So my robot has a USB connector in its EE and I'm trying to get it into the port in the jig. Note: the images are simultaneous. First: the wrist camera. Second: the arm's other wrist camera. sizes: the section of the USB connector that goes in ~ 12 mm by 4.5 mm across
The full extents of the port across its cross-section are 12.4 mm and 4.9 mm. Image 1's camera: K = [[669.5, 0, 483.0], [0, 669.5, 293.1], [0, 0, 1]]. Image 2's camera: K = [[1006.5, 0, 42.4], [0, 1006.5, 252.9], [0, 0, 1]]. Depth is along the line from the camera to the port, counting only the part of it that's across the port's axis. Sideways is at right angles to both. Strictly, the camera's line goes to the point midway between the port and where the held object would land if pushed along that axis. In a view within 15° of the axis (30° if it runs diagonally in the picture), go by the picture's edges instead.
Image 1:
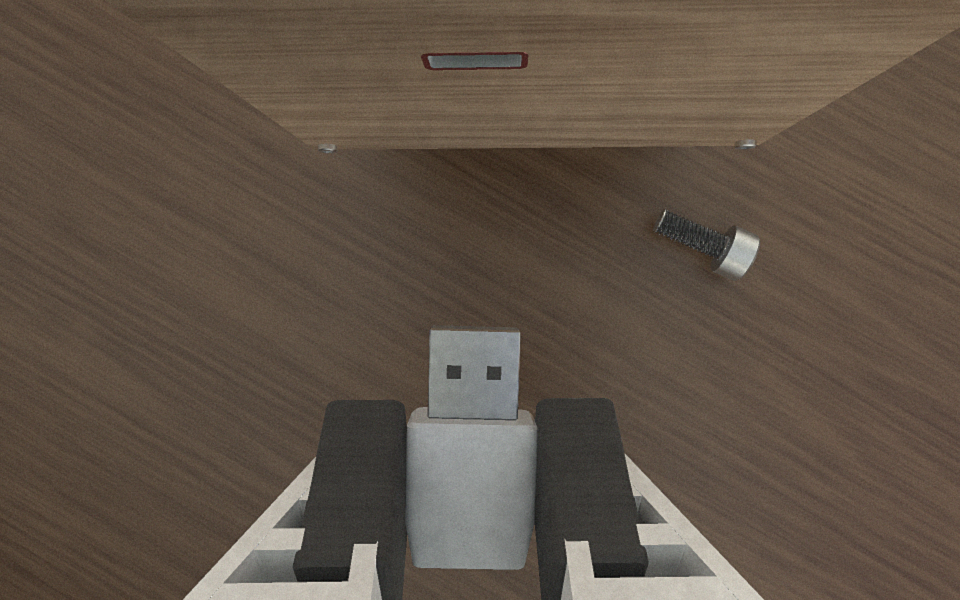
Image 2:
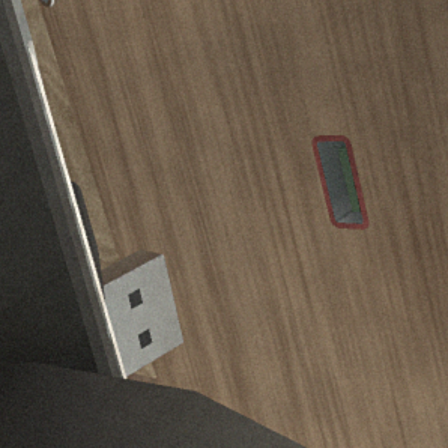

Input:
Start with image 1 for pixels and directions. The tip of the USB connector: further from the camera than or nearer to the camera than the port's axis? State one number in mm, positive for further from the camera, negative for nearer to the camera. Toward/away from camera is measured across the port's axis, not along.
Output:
0.1

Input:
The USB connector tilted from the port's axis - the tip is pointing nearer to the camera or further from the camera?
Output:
nearer

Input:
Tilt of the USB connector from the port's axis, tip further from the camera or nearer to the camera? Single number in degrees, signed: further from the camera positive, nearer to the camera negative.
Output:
-3
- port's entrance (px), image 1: (475, 61)
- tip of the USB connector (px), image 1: (475, 327)
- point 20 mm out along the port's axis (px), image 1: (475, 210)
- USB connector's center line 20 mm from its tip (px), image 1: (470, 474)
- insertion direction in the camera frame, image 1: [0.00, -1.00, 0.00]
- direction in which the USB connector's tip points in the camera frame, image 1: [0.03, -1.00, -0.05]
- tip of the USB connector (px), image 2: (162, 295)
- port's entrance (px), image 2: (340, 182)
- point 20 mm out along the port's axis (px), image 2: (247, 242)
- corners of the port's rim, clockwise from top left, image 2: (316, 141), (345, 141), (364, 223), (335, 222)
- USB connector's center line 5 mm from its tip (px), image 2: (132, 312)
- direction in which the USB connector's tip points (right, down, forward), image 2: [0.79, -0.39, 0.48]
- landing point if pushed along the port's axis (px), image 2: (339, 182)
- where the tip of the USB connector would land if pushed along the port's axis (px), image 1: (474, 61)

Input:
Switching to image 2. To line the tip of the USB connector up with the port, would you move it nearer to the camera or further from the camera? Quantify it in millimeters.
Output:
nearer, 0.1 mm

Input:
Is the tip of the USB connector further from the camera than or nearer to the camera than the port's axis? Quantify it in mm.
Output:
further, 0.1 mm
